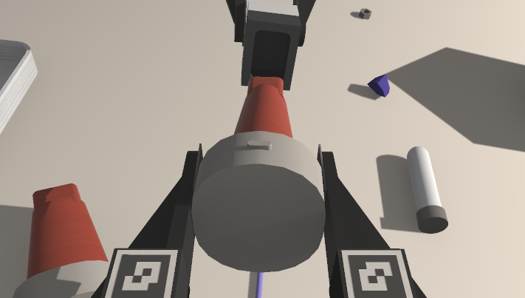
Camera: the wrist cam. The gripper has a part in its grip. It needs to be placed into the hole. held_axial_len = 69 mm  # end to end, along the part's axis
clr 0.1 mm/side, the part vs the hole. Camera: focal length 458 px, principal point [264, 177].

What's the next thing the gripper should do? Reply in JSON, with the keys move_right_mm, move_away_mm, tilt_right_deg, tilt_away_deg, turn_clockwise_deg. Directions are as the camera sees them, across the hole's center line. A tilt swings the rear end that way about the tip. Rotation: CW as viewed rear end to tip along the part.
{"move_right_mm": 2.5, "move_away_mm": -14.5, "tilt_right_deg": 3, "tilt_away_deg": -2, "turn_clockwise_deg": 7}
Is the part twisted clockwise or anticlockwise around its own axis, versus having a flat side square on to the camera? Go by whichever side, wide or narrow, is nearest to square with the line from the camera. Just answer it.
Anticlockwise
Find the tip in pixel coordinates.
[265, 98]
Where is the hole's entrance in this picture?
[269, 57]
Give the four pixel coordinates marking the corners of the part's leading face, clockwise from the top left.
[249, 76], [282, 77], [281, 119], [250, 118]
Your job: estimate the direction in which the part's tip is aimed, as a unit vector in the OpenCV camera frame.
[0.03, -0.65, 0.76]
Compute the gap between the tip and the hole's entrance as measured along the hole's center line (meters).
0.0070 m
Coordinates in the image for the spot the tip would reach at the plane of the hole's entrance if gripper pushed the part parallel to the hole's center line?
[265, 90]
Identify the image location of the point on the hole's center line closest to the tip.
[270, 64]
